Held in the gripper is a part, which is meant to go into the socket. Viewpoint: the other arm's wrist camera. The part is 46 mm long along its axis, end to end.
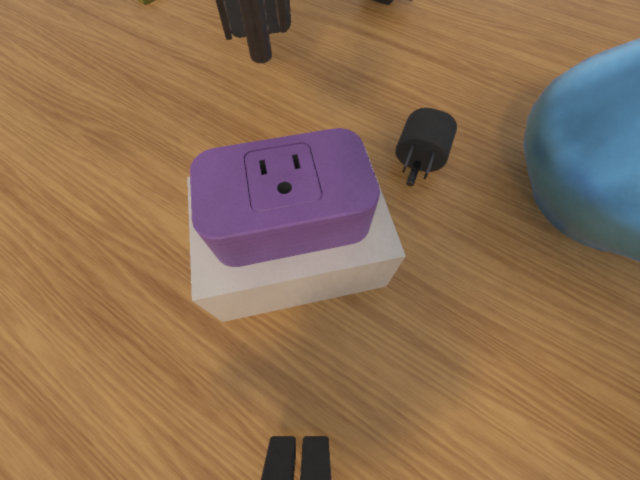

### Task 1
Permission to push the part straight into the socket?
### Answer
Yes. It's lined up and straight, so push it straight in.
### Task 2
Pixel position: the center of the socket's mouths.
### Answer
[281, 175]
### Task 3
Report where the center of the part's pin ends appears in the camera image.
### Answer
[258, 42]
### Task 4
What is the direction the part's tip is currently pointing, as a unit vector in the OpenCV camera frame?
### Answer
[0.00, 0.44, 0.90]
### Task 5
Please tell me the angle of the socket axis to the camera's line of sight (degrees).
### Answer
39
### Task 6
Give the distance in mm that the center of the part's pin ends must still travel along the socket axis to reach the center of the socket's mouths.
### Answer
48.2 mm
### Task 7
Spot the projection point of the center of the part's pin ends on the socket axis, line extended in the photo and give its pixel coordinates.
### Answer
[258, 42]
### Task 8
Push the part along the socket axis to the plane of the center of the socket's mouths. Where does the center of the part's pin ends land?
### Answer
[281, 175]
